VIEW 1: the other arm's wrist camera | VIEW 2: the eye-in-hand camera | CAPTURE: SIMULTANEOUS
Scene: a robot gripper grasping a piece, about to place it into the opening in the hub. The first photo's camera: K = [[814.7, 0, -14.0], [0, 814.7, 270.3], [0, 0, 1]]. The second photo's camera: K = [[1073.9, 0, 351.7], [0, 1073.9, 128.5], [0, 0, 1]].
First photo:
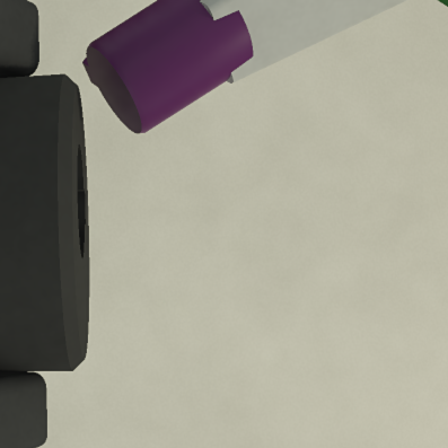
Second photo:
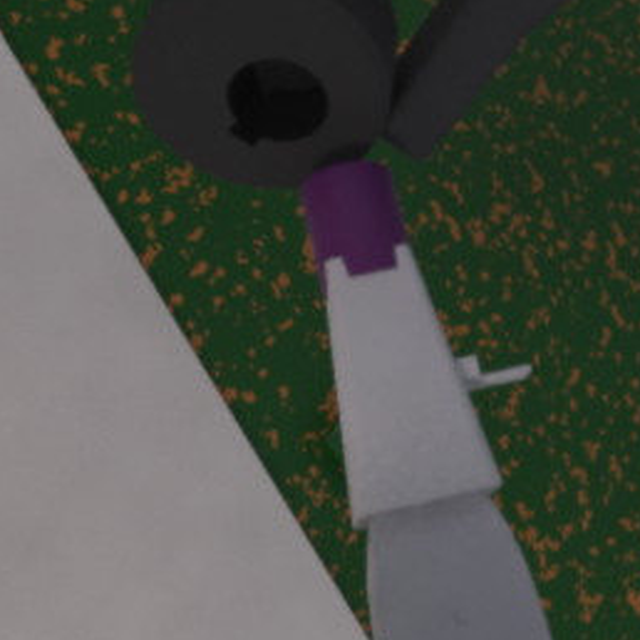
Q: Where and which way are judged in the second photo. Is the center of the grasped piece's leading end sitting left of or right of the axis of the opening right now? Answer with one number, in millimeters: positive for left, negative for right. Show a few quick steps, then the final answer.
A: Leading end at (344, 180), opening at (277, 101)
Gap along the axis ≈ 4.1 mm
Pushed straight in, it lands at (348, 161)
Its miss has a component of 81.2 px right
Scale that way ≈ 7.31 px/mm
Offset = 81.2 / 7.31 = 11.1 mm
=> -11.1
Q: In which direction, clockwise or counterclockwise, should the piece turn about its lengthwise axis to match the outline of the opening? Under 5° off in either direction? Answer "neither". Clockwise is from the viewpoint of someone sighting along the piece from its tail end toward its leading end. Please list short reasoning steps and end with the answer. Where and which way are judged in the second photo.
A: Across its leading end, its midline runs from (301, 188) to (387, 172)
Matched to the opening, that would run from (311, 176) to (376, 184)
So it's rolled about 38° counterclockwise
=> clockwise
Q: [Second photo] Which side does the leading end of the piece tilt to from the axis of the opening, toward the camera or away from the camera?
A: toward
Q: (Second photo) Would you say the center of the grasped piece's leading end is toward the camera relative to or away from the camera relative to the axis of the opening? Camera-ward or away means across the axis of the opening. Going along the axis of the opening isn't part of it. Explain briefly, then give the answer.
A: The second photo: leading end at (344, 180), opening at (277, 101)
The first photo: leading end at (113, 90), opening at (81, 201)
Let g be the gap along the axis, d the offset away from the second photo's camera, and s the offset to the right in the second photo
s ≈ 11.1 mm
In the second photo it looks 8.0 mm out along the axis: 0.61 g + 0.79 d - 0.05 s = 8.0
In the first photo it looks 4.3 mm out along the axis: 1.0 g + 0.05 d - 0.02 s = 4.3
Solving: g = 4.1 mm, d = 7.6 mm
=> away
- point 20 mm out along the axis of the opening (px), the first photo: (254, 195)
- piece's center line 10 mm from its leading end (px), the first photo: (182, 46)
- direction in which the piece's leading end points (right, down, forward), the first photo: [-0.84, 0.54, 0.00]
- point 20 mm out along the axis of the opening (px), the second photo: (251, 200)
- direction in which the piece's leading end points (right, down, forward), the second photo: [-0.23, -0.88, 0.42]
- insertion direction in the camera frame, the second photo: [0.10, -0.61, 0.78]
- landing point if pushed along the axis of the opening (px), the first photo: (79, 92)
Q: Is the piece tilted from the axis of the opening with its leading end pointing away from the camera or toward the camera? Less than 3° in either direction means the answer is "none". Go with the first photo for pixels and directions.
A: toward
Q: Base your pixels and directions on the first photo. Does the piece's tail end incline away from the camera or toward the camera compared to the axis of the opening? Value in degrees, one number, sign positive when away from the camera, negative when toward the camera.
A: 15
